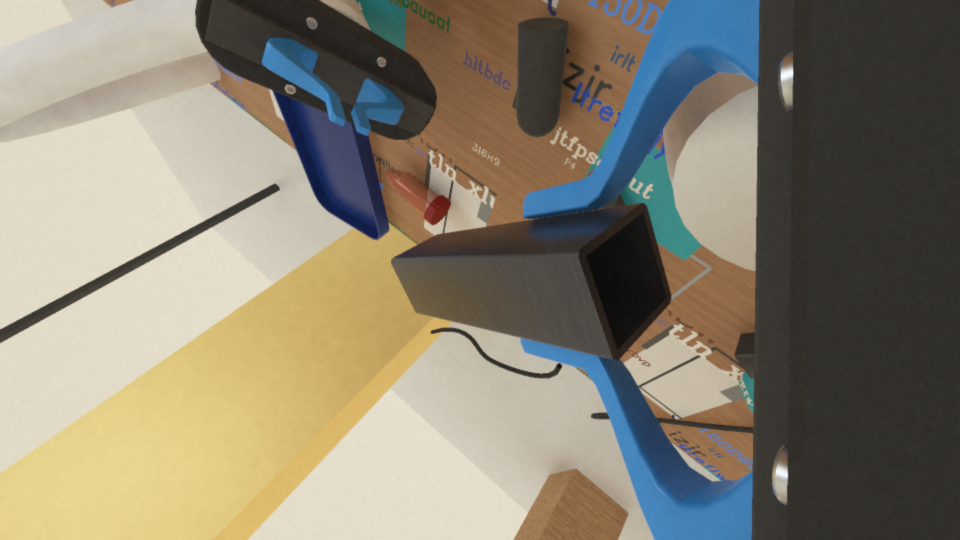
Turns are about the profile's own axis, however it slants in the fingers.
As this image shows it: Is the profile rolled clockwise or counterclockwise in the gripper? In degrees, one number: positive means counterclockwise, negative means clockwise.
29
